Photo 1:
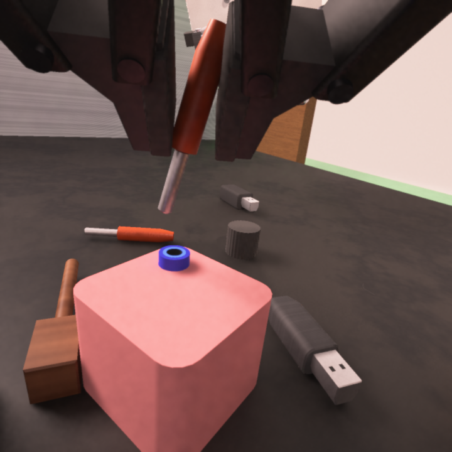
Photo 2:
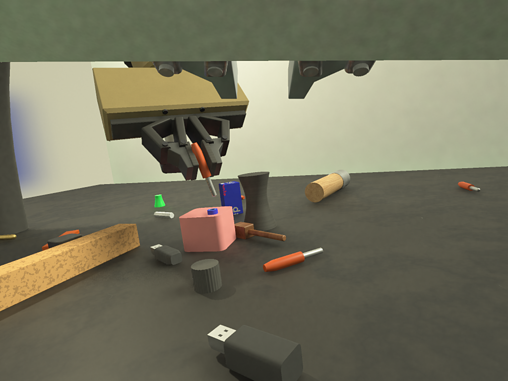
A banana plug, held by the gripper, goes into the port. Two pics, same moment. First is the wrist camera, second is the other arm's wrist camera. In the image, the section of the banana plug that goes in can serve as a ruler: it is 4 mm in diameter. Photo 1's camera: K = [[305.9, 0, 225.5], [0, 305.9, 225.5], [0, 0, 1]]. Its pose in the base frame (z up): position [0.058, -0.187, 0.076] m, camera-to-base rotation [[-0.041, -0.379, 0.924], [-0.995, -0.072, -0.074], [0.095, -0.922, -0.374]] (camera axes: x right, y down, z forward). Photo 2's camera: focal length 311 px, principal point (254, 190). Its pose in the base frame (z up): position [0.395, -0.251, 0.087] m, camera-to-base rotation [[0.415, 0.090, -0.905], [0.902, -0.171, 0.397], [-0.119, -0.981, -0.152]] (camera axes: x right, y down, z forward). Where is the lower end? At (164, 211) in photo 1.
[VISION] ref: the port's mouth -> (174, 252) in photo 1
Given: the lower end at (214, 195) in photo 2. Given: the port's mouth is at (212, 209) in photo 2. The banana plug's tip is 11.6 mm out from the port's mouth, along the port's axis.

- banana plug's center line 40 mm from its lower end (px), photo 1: (209, 59)
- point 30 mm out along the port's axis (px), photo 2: (207, 175)

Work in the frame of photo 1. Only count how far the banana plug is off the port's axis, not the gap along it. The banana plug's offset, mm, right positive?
-3.1 mm
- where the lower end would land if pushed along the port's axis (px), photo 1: (163, 248)
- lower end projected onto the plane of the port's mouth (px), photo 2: (216, 209)
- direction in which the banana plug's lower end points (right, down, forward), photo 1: [-0.33, 0.88, 0.33]
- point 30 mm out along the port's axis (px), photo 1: (178, 146)

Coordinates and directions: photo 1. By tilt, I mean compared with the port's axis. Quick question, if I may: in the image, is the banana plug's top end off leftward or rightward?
It is off 14.1° rightward.

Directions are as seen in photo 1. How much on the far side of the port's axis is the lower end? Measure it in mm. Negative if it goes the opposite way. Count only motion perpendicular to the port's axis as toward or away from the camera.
+2.2

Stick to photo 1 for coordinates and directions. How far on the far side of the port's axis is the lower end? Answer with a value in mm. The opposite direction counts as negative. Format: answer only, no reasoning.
+2.2

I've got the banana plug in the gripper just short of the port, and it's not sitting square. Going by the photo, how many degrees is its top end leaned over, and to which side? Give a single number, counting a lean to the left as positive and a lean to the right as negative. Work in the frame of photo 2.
13.4°

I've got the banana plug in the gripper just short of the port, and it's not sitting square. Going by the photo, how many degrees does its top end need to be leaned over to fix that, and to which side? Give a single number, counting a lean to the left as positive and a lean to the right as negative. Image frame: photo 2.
-13.4°
